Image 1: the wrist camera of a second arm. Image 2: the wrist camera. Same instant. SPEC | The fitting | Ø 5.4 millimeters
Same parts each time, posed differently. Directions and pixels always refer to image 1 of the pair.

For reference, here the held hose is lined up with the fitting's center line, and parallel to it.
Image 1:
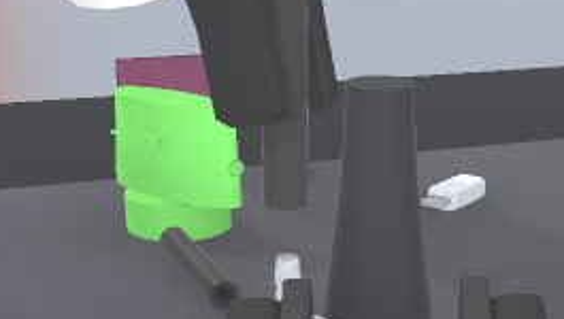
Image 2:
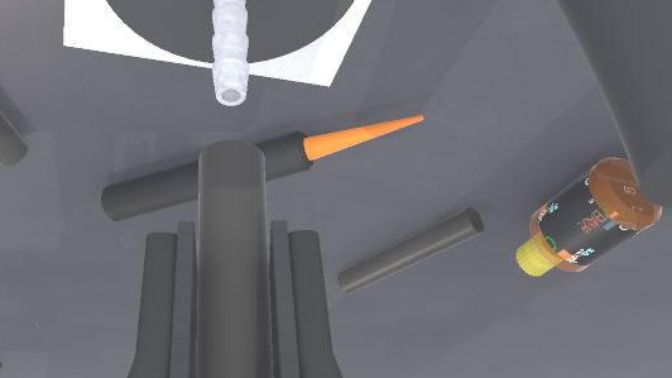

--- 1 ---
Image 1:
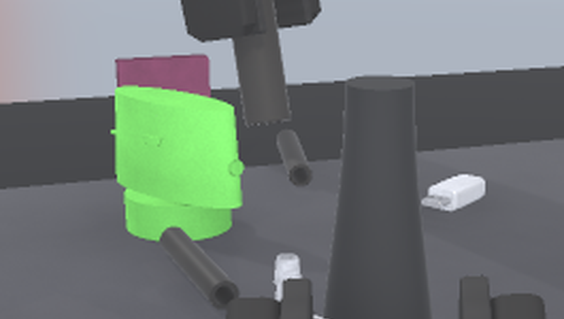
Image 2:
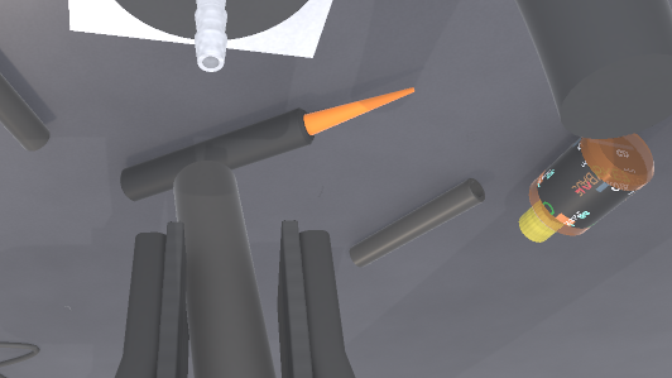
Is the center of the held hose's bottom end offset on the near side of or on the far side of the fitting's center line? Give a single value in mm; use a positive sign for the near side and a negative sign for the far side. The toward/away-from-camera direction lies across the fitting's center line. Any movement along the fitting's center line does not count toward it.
-1.9
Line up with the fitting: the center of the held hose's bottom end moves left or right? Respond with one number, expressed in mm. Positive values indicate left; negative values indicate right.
-3.1
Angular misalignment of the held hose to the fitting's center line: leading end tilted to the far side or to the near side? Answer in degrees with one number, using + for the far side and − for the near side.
-15
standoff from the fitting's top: 26.2 mm

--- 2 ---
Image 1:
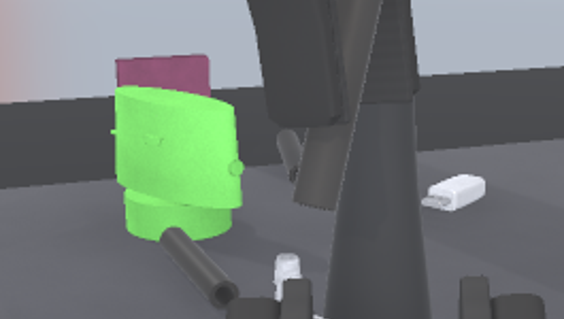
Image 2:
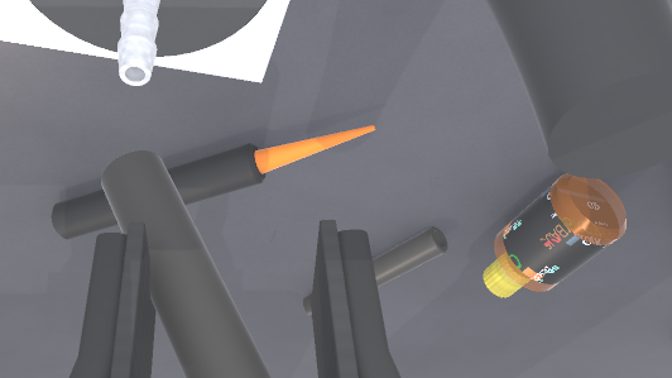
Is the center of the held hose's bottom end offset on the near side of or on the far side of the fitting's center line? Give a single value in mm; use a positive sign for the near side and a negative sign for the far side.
4.4
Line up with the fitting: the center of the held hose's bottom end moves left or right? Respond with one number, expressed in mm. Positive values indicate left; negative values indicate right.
5.1
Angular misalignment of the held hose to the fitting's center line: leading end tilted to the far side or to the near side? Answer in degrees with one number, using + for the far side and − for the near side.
-19
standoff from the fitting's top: 11.5 mm
